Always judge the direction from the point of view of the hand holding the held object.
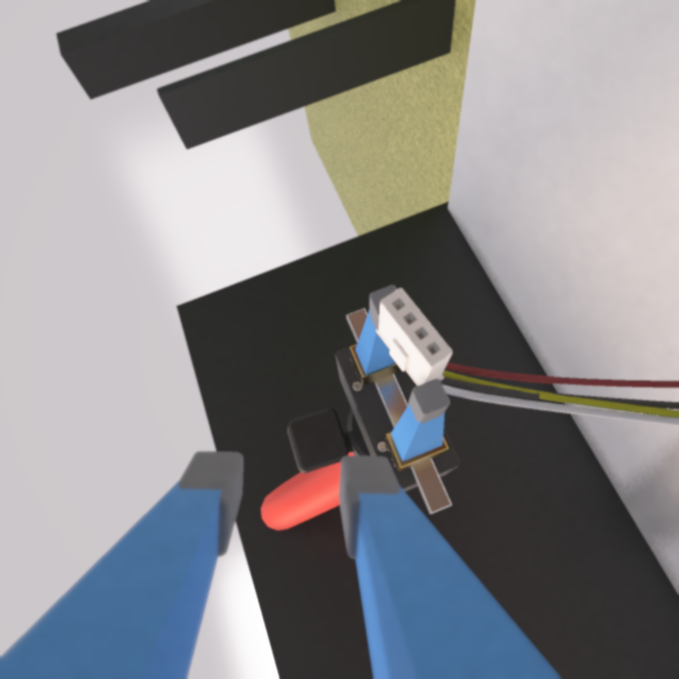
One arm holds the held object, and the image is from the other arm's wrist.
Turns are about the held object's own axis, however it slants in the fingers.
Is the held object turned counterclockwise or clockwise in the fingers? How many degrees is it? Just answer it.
13° clockwise
